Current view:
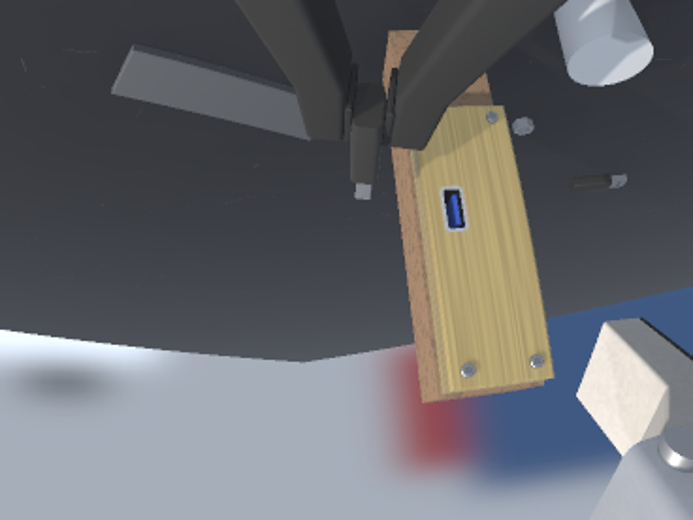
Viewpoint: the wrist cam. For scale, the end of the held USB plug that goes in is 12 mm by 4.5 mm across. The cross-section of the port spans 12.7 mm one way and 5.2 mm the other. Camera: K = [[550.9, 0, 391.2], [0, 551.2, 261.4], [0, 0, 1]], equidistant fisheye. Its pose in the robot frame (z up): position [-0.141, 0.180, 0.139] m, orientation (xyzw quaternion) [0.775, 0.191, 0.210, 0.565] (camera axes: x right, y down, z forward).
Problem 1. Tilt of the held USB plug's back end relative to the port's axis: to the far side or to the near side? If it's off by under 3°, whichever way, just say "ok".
ok
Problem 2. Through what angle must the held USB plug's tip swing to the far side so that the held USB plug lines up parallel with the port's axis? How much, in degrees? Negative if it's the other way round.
1
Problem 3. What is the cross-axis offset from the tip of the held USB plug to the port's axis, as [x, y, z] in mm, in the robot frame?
[23.4, 11.9, 9.8]
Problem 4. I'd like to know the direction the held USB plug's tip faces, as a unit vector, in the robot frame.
[0.47, -0.88, 0.04]
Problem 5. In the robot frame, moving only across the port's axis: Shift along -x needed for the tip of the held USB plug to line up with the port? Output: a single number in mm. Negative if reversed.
-23.4
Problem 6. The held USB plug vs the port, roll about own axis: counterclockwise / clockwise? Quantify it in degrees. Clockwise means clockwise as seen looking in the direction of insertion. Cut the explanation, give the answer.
Clockwise, 11°
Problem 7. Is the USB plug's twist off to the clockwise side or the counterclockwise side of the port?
clockwise
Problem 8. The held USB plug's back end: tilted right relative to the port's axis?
No
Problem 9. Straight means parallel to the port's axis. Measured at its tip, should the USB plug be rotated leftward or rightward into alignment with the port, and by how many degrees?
Leftward, 2°
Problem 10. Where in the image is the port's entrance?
(454, 208)
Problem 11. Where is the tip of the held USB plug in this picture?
(364, 181)
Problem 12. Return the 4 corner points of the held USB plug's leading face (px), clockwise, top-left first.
(359, 163), (374, 164), (370, 200), (355, 198)
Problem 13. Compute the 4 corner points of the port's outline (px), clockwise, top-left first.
(442, 189), (459, 188), (465, 227), (448, 228)
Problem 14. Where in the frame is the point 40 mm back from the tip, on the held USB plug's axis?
(369, 104)
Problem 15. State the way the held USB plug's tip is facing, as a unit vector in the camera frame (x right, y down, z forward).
[-0.07, 0.32, 0.95]
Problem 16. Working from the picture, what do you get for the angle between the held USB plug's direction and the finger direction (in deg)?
4°
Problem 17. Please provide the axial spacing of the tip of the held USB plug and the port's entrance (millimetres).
2.0 mm
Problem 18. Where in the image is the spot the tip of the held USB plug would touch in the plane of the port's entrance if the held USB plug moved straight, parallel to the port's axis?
(364, 184)
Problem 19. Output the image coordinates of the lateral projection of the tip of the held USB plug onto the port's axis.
(455, 206)
